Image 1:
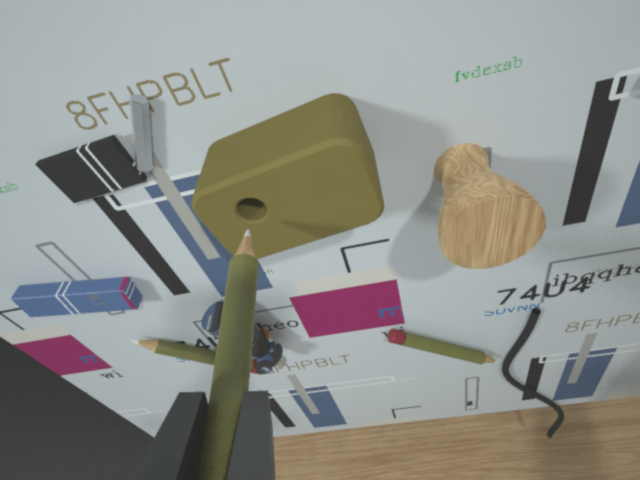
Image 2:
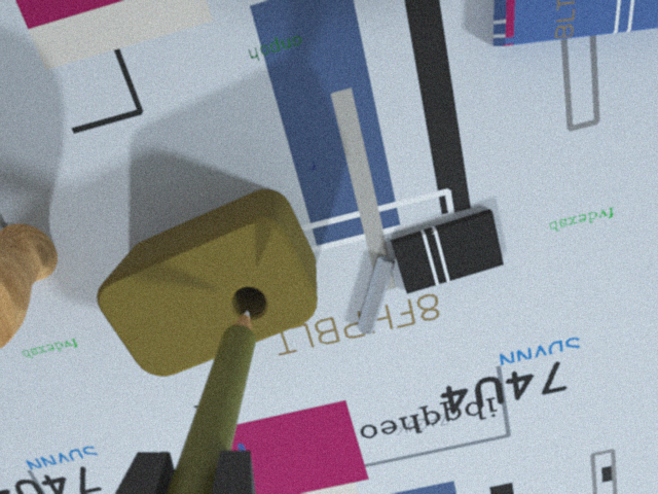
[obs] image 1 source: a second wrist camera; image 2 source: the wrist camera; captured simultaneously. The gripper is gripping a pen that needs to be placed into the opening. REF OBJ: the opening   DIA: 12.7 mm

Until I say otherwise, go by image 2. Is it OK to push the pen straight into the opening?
Not yet. Shift the pen 1.8 mm away from the viewer. Then slide it straight in.
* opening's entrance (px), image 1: [251, 210]
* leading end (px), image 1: [248, 230]
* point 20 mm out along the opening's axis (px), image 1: [246, 244]
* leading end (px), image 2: [247, 312]
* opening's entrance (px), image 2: [248, 303]
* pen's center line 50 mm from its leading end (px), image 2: [220, 404]
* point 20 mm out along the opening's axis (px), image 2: [242, 331]
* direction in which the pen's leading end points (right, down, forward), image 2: [0.02, -0.38, 0.92]
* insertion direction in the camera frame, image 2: [-0.01, -0.38, 0.92]
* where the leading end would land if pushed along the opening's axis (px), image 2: [250, 299]
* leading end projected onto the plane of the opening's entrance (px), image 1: [250, 213]
